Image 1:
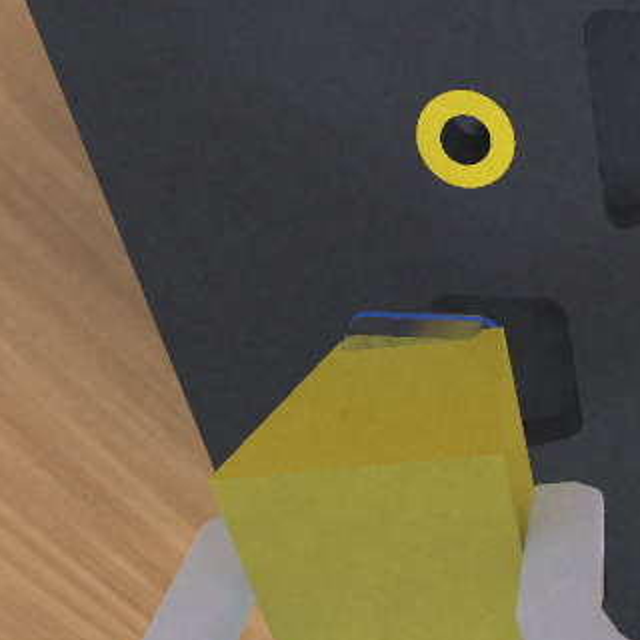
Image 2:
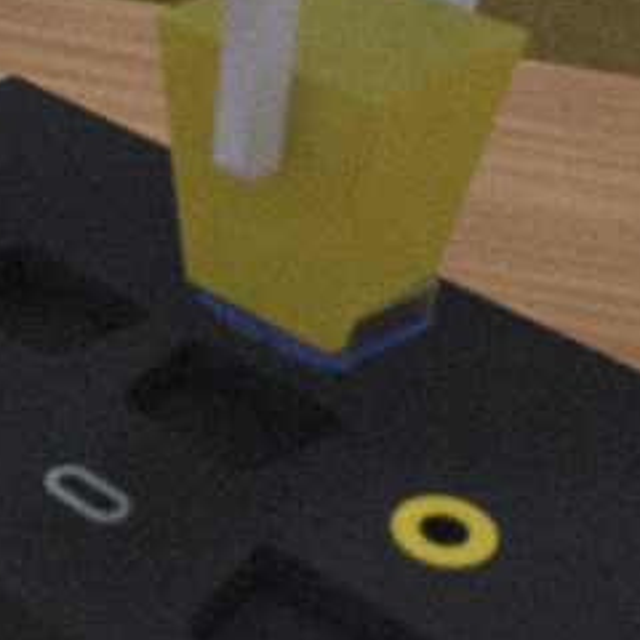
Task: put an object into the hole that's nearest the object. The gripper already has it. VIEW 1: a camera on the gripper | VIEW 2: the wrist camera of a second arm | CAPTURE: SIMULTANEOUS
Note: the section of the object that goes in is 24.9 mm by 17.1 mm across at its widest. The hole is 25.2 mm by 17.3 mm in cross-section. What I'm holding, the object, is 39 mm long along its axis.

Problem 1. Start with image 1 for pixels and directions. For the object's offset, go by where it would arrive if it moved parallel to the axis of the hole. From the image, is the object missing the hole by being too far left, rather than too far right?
Yes
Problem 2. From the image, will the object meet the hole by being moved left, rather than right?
No
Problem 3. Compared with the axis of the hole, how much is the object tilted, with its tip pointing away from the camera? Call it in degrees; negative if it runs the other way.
0
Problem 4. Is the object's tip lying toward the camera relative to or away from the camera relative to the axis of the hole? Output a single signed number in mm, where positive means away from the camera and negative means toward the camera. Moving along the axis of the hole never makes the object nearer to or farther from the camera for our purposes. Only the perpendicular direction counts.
-3.0
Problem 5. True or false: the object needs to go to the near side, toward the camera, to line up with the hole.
False
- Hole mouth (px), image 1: (510, 375)
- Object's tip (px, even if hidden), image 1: (448, 381)
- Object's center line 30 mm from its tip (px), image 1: (408, 533)
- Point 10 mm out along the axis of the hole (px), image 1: (504, 415)
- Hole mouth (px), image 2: (225, 405)
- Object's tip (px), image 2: (301, 337)
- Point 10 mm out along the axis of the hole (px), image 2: (232, 336)
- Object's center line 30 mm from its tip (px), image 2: (332, 101)
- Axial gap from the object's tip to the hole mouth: 9.8 mm
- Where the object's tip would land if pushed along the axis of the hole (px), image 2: (292, 404)
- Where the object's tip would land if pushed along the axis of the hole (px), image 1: (458, 343)
